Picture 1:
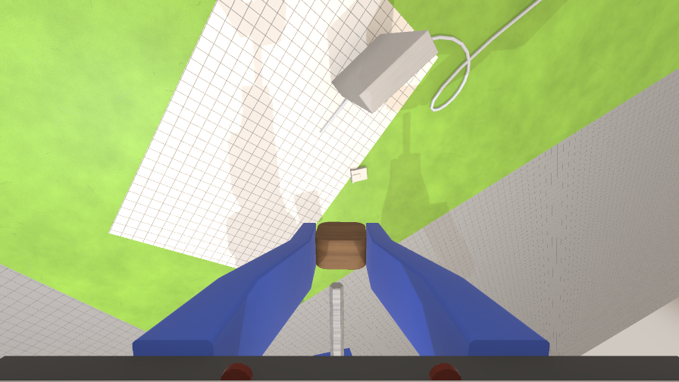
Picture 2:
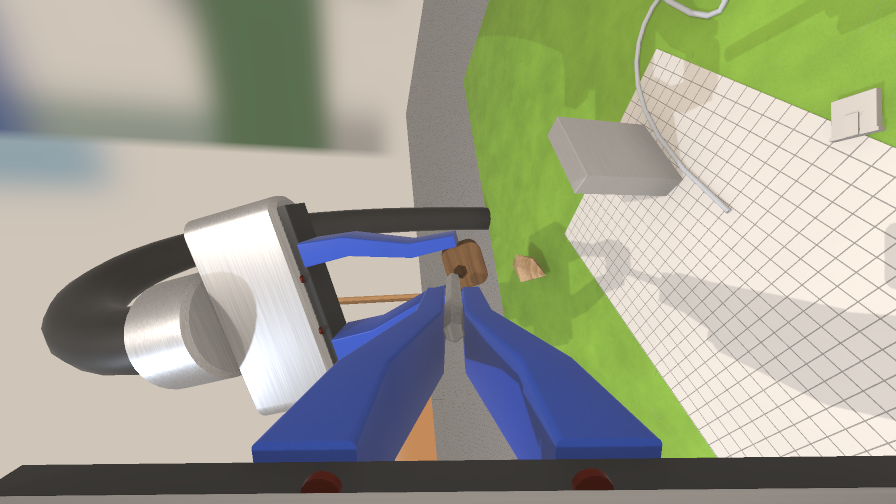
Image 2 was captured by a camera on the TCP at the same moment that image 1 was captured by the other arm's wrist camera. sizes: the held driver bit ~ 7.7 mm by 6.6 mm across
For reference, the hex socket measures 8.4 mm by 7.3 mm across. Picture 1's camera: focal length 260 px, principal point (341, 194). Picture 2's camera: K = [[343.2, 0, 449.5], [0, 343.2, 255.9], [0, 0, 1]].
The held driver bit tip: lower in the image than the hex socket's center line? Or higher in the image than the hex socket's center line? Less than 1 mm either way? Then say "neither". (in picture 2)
Lower
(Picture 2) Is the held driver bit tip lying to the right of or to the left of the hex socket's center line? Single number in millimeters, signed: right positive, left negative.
-5
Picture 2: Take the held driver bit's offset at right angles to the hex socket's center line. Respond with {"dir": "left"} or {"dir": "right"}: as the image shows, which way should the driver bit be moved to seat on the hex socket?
{"dir": "right"}
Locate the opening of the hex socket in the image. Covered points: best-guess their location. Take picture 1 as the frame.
(336, 260)
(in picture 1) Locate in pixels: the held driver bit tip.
(336, 285)
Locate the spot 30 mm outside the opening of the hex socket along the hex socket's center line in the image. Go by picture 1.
(337, 308)
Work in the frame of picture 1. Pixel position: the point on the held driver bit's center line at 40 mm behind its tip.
(337, 348)
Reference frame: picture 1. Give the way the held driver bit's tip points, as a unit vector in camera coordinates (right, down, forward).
[-0.01, -0.97, -0.24]
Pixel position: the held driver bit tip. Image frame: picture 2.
(453, 279)
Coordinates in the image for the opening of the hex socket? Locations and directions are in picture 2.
(460, 271)
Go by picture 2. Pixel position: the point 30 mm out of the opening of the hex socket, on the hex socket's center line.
(465, 285)
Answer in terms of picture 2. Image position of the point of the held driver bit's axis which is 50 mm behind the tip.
(453, 310)
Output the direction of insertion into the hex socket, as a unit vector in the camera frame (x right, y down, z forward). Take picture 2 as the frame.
[-0.04, -0.17, 0.98]
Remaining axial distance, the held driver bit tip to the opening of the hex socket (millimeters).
11 mm
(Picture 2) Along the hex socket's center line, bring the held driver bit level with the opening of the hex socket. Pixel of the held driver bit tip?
(452, 274)
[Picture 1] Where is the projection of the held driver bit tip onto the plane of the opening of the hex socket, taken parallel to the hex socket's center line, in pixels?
(336, 266)
